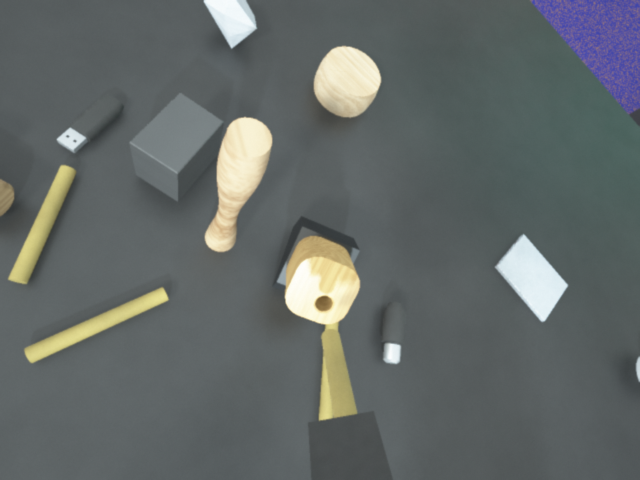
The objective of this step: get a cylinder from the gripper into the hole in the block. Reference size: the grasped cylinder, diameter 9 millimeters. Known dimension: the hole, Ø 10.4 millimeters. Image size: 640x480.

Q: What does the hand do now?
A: It's lined up and straight, so slide it straight in.
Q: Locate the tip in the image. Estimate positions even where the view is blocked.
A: [330, 336]
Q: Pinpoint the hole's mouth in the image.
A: [324, 304]
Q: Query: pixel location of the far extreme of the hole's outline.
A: [325, 312]
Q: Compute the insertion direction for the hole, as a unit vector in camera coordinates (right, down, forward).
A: [-0.07, -0.32, 0.95]
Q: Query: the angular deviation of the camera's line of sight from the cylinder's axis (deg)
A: 35
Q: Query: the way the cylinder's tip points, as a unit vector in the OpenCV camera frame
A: [-0.08, -0.34, 0.94]
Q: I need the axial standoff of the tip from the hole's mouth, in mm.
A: 33.7
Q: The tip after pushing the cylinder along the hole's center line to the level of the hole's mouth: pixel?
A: [324, 304]
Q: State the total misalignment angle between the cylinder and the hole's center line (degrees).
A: 1
